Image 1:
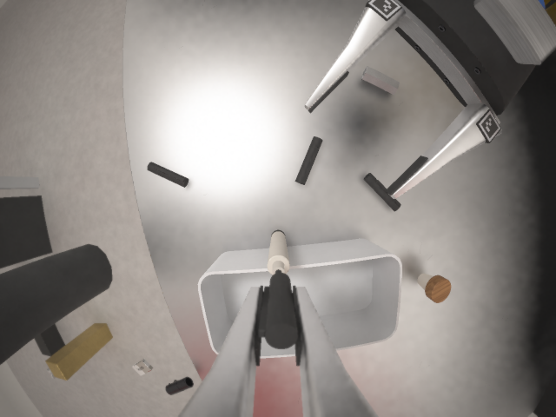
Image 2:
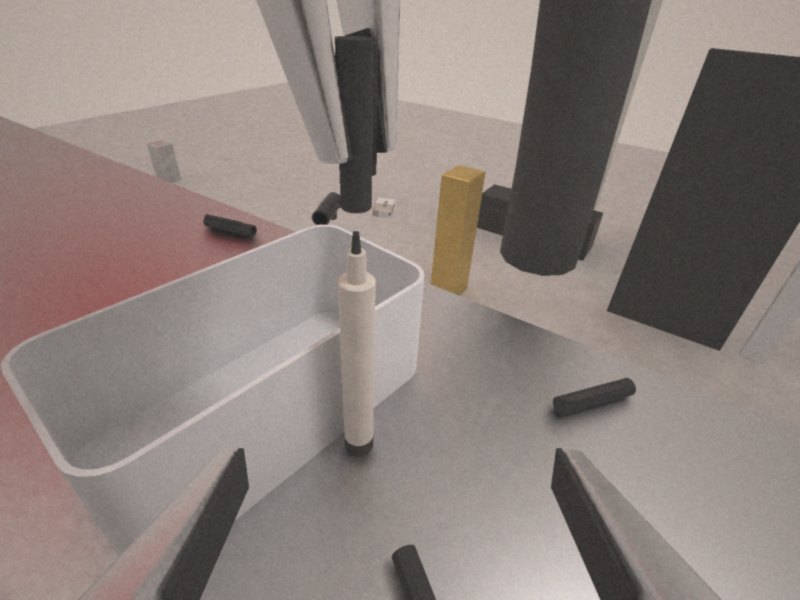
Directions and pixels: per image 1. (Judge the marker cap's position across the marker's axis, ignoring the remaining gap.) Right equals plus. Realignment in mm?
-1 mm
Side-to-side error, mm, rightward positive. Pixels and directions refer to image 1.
1 mm
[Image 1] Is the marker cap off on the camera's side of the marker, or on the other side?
the camera's side
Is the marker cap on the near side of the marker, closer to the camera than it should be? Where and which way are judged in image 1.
Yes
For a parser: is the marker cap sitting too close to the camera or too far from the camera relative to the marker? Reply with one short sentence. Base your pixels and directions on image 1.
It is too close to the camera.
